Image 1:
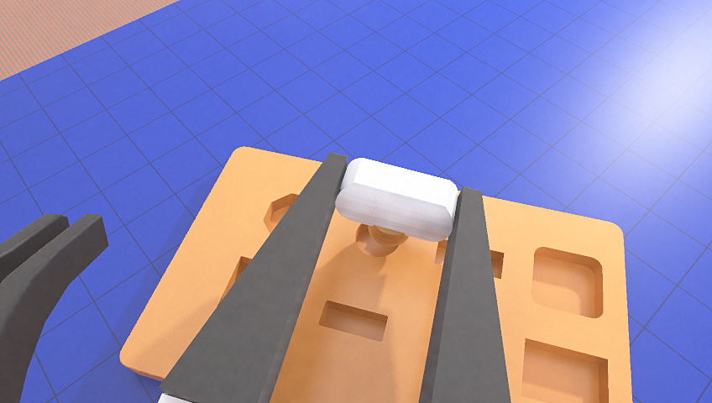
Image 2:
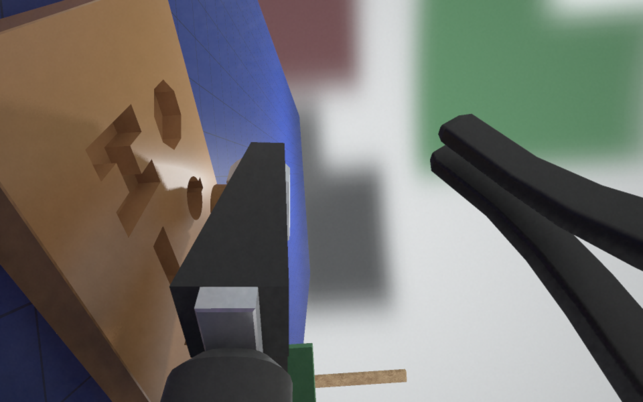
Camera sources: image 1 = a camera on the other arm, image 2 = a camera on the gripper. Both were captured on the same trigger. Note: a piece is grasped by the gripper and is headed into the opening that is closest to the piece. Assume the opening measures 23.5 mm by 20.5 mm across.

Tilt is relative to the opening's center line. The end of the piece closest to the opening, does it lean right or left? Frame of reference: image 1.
It leans left.

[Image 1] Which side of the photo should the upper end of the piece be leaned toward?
The left.

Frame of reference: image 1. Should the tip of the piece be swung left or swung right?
It should be swung right.

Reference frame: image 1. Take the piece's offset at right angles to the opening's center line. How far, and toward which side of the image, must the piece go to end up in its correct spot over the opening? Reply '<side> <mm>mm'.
left 4.8mm

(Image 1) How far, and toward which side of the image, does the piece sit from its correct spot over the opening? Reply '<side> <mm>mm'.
right 4.8mm

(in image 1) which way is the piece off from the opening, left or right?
right
